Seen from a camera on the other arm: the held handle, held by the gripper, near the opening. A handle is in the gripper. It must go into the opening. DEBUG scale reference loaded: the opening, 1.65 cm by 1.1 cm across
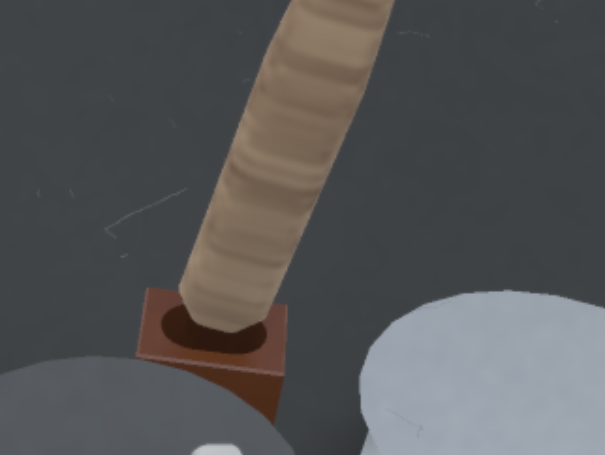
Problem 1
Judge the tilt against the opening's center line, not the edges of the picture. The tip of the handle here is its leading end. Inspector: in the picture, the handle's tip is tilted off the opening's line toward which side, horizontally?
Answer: Left
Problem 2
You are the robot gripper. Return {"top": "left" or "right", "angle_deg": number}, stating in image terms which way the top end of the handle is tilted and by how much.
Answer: {"top": "right", "angle_deg": 9.8}
